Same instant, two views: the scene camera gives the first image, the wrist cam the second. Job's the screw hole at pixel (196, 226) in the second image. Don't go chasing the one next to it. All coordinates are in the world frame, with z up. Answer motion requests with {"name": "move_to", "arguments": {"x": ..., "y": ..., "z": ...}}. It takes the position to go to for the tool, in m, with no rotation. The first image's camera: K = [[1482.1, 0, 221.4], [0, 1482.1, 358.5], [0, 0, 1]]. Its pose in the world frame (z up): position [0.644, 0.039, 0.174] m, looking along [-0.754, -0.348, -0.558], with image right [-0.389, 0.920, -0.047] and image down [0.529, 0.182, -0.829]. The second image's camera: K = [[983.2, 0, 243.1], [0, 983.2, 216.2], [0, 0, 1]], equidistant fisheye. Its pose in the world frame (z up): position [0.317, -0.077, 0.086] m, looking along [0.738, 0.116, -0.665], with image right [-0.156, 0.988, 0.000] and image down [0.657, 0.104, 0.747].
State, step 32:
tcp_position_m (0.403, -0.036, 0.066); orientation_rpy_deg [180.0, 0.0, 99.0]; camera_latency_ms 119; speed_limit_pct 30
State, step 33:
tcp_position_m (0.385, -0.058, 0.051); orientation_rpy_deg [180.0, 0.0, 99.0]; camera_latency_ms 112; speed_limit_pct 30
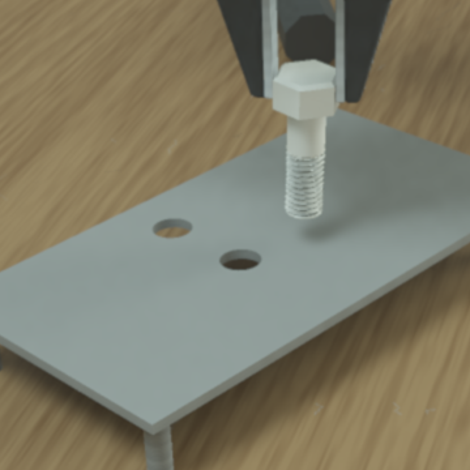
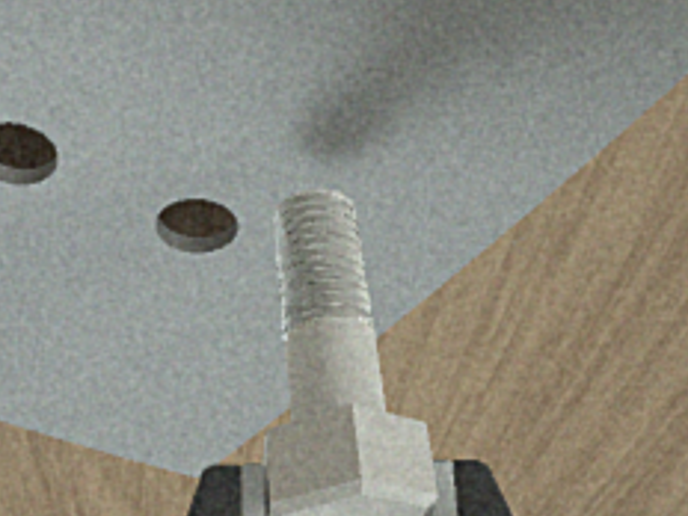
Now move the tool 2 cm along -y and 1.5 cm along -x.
{"name": "move_to", "arguments": {"x": 0.370, "y": -0.078, "z": 0.051}}
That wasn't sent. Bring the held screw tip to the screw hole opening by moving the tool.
{"name": "move_to", "arguments": {"x": 0.397, "y": -0.068, "z": 0.044}}
